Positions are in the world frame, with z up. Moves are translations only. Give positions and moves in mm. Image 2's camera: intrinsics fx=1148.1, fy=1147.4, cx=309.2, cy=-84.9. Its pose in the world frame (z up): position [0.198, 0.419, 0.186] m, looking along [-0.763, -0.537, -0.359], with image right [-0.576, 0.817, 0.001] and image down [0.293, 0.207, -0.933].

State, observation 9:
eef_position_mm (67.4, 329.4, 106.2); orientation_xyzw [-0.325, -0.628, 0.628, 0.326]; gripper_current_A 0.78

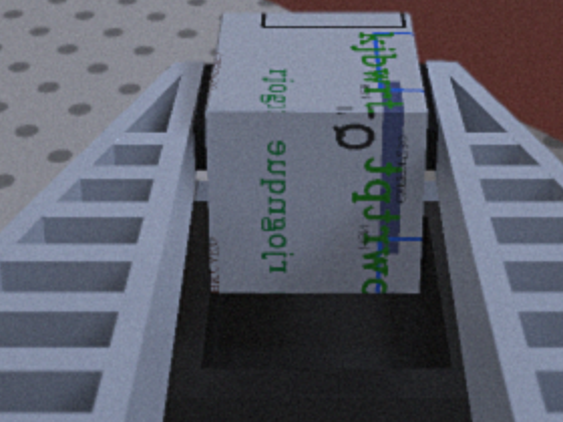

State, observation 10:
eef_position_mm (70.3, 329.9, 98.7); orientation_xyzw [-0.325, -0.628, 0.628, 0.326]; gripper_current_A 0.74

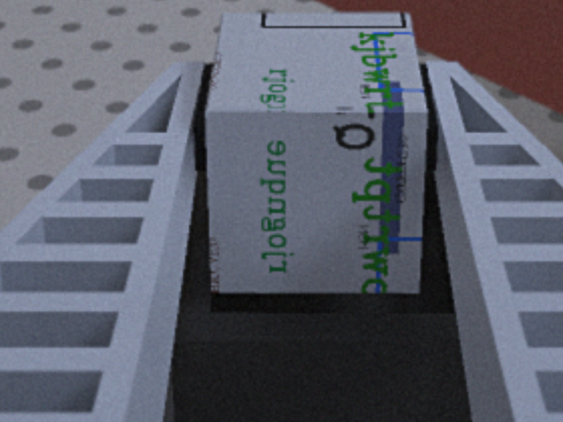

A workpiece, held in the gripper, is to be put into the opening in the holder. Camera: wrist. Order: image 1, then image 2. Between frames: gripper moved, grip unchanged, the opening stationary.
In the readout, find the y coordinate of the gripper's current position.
329.9 mm

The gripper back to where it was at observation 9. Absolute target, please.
(67.4, 329.4, 106.2)

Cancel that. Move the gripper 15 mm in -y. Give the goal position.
(70.3, 314.9, 98.7)
